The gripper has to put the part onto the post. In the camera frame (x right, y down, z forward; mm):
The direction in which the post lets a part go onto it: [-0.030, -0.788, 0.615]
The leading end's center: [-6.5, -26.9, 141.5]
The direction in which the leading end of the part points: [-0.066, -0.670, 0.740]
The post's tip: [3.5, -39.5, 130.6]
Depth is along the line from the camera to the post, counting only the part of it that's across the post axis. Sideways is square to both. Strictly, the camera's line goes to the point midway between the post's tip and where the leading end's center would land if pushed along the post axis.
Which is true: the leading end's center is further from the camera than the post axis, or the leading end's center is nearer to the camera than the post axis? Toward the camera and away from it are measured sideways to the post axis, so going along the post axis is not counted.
further
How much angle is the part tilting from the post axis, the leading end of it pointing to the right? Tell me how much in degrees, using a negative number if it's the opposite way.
-2.3
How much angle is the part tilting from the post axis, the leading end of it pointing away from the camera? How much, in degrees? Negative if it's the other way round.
9.8
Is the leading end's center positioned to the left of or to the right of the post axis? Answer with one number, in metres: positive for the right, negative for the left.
-0.0104
